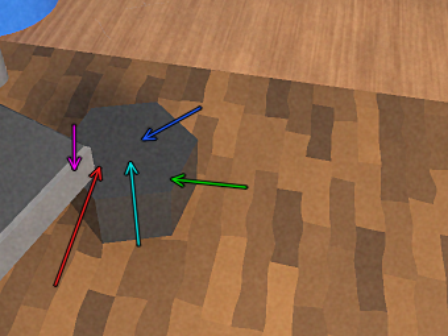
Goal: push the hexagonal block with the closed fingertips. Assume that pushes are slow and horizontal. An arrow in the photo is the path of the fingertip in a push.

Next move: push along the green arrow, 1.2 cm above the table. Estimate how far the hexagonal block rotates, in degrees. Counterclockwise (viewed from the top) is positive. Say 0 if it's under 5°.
0
